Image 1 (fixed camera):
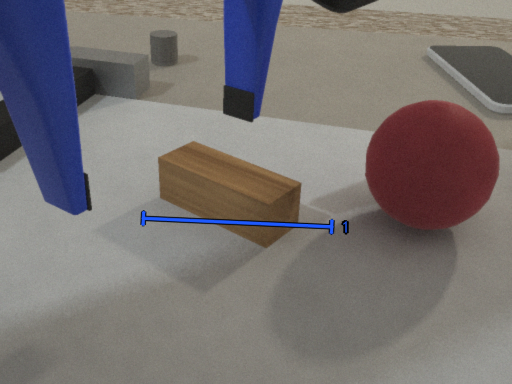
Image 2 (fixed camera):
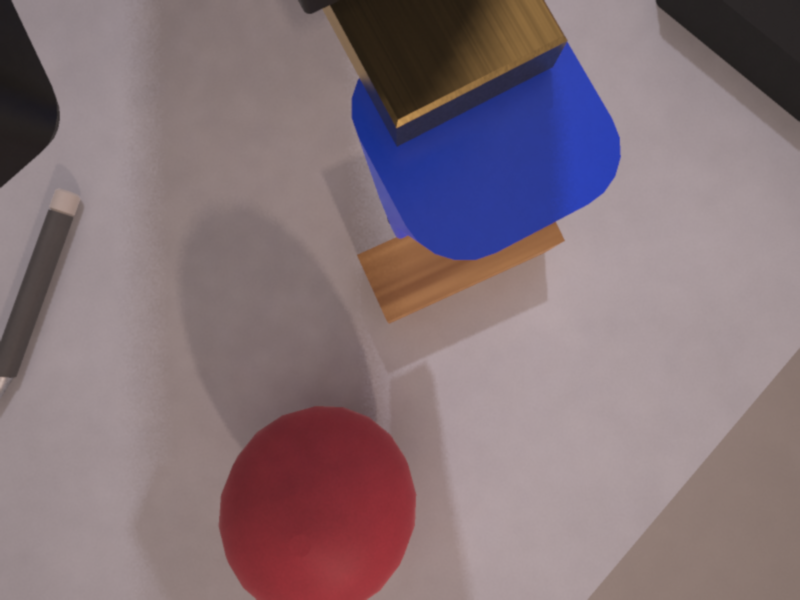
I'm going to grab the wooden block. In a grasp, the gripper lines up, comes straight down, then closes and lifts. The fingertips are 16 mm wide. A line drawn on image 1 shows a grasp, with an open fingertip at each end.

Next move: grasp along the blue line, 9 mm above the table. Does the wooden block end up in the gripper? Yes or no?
No
